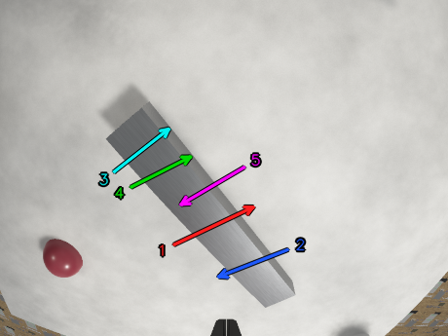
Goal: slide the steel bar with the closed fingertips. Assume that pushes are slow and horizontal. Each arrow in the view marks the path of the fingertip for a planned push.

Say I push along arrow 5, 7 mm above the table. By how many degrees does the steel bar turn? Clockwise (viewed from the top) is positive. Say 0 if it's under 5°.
-20

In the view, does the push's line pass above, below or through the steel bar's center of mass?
Above it

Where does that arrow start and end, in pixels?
From (244, 167) to (181, 204)
